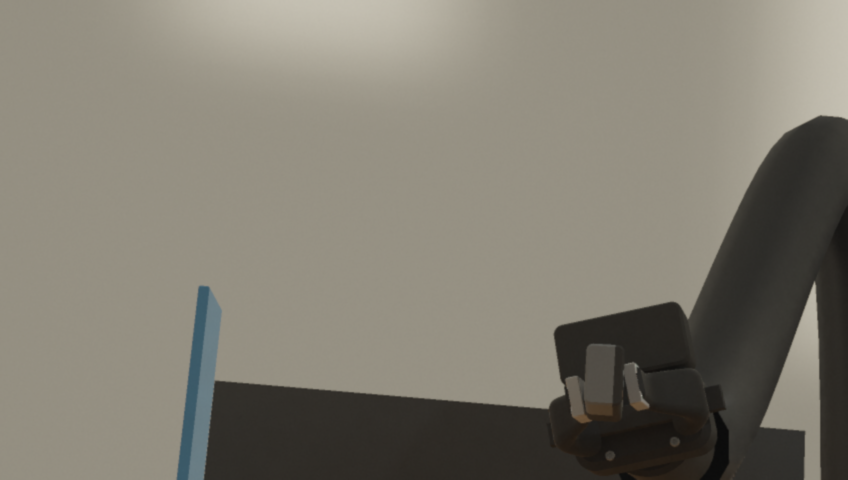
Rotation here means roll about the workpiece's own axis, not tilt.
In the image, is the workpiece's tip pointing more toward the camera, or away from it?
toward

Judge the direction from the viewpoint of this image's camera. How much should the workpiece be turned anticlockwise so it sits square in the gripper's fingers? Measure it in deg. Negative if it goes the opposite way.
15
